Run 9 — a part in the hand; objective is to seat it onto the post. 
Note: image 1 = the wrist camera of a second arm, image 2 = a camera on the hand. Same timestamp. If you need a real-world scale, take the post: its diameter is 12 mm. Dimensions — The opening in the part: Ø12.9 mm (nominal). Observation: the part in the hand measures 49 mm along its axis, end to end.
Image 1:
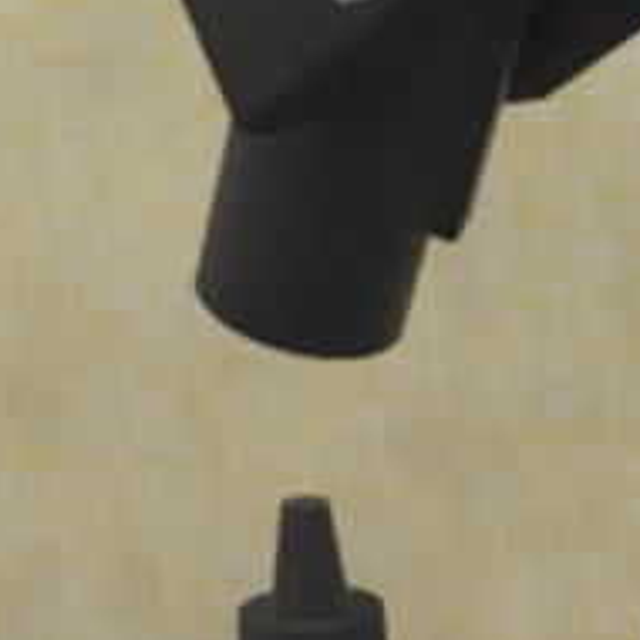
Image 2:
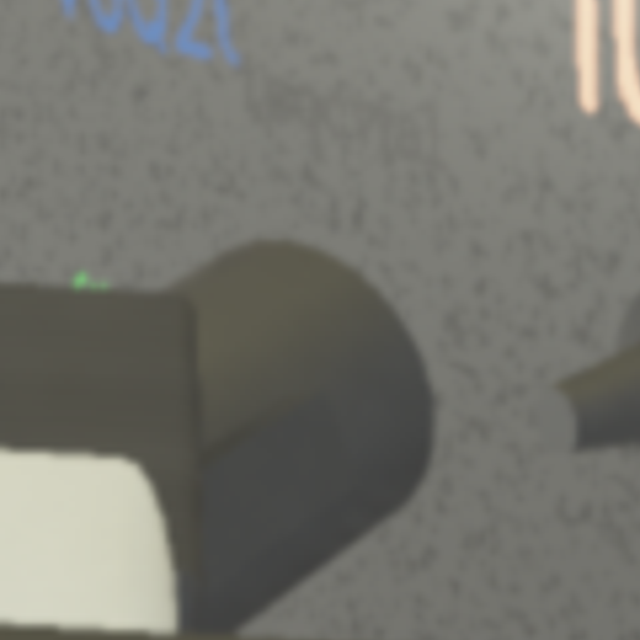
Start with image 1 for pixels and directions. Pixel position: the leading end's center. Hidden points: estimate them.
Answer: [299, 307]
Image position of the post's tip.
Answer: [304, 502]
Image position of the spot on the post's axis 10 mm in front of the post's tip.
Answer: [297, 370]
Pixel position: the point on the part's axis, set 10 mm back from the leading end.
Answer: [329, 188]
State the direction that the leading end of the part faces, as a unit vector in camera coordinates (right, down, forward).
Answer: [-0.32, 0.82, 0.48]
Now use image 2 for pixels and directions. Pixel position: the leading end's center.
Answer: [306, 384]
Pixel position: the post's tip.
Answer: [555, 421]
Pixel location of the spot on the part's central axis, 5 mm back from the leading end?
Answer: [248, 423]
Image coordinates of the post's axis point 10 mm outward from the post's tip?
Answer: [397, 468]
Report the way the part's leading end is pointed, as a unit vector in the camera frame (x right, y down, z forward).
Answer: [0.60, -0.44, 0.67]
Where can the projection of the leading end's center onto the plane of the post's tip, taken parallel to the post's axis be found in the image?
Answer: [523, 324]
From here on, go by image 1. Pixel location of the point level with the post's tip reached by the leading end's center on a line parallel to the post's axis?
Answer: [309, 481]
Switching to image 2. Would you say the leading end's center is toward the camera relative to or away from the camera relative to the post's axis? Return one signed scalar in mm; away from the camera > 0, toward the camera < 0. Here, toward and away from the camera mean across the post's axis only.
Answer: 0.5
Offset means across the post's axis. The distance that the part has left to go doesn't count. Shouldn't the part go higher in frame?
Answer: No
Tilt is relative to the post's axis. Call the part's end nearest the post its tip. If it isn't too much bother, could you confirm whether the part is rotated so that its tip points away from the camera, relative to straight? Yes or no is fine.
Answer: Yes
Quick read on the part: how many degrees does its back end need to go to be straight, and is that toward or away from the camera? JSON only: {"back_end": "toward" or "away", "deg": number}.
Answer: {"back_end": "away", "deg": 18}
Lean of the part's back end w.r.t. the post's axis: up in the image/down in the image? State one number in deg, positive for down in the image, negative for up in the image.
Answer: 13
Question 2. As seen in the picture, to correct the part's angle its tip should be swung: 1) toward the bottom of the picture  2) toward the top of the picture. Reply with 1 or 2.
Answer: 1
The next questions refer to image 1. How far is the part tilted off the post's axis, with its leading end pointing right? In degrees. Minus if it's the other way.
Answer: -15
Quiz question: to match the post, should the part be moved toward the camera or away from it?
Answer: Toward it
